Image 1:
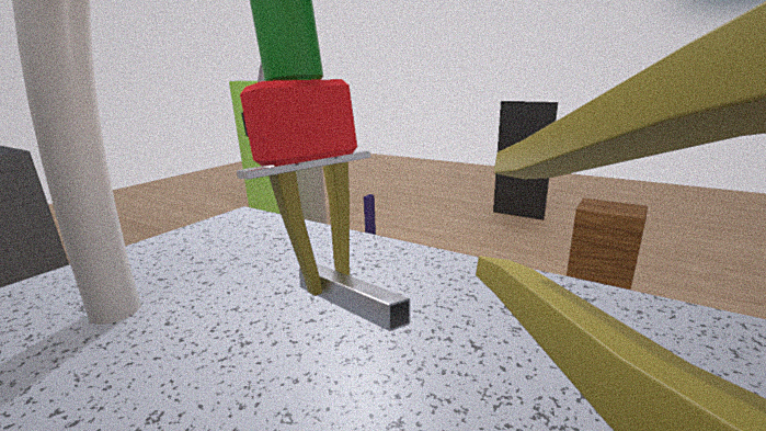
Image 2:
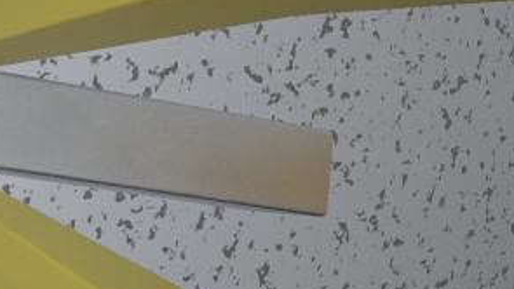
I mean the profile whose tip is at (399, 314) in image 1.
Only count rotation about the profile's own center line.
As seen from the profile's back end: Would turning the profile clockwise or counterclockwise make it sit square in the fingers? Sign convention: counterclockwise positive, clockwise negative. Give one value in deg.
-8
